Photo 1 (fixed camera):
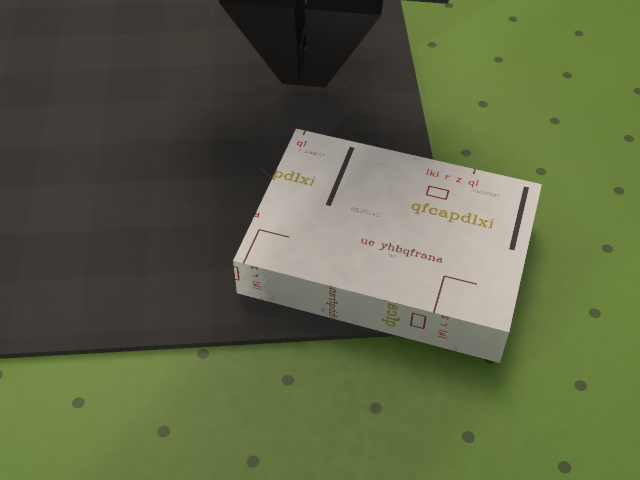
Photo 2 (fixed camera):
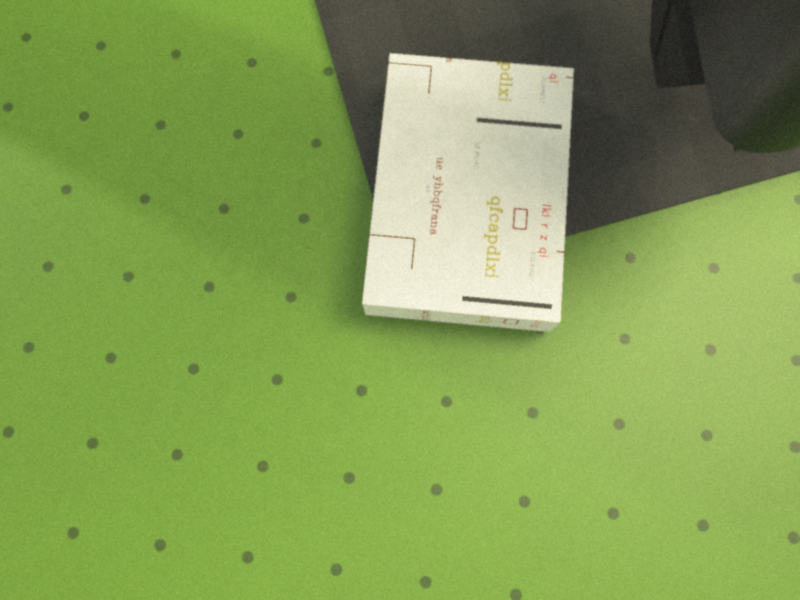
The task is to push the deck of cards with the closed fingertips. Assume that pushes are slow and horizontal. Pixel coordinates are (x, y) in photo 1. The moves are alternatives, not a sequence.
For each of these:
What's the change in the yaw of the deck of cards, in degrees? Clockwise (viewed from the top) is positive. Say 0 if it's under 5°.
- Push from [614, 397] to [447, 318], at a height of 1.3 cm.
13
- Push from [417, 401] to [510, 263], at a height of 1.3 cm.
-37
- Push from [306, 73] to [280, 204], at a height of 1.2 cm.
-31
